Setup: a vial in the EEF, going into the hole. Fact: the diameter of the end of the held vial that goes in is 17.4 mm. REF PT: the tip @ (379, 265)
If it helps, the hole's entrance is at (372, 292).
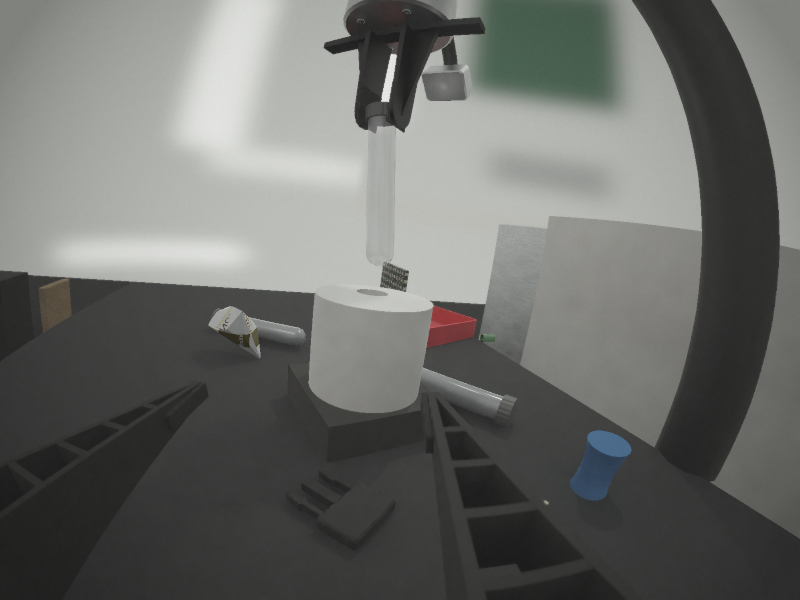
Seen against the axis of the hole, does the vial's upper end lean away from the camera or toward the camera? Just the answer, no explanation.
Away

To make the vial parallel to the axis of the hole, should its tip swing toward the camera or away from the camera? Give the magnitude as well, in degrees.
Away, 3.9 degrees

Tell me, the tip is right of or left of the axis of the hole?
Right

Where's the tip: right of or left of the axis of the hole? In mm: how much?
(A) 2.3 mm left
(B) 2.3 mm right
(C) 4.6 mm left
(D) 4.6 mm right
B

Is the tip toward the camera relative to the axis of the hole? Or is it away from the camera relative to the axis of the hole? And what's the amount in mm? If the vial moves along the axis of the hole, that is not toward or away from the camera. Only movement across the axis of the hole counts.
Unclear from this view: probably between 2.0 mm away and 17.0 mm away. A closer look or another angle would help.

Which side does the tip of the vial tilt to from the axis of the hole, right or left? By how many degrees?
Right, 7.1 degrees

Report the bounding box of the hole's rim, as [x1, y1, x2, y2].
[356, 289, 388, 296]

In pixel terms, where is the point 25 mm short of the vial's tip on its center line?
(380, 225)

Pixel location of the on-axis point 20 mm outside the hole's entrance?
(376, 259)
